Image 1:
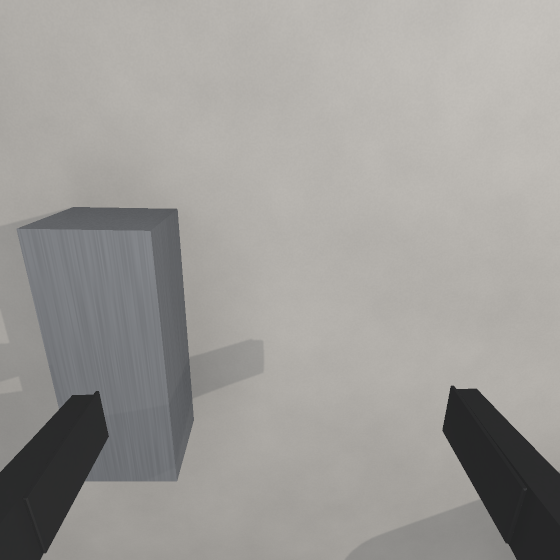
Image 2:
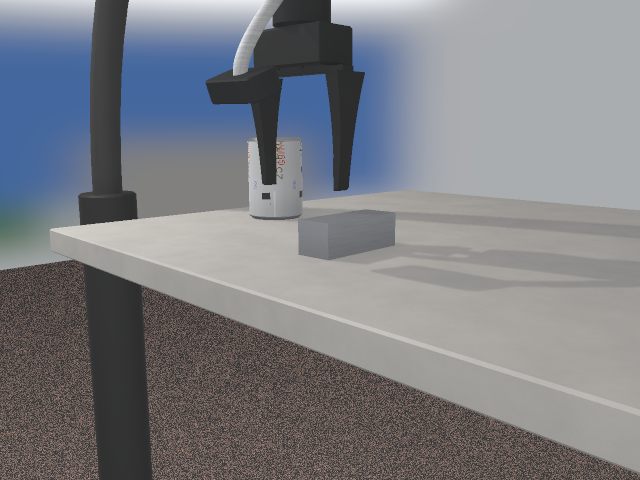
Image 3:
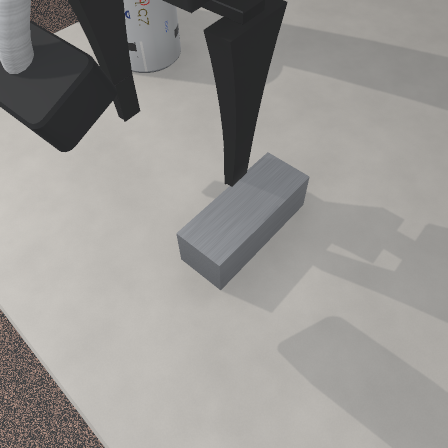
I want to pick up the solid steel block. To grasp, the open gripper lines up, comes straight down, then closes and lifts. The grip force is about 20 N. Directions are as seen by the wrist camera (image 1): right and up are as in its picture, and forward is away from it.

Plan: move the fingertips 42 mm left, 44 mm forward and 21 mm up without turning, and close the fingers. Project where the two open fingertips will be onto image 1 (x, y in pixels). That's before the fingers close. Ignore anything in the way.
(50, 322) and (294, 318)

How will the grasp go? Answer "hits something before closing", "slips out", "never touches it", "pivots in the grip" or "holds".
holds

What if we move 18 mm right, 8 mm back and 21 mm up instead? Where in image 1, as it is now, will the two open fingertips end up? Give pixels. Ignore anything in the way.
(157, 345) and (526, 340)
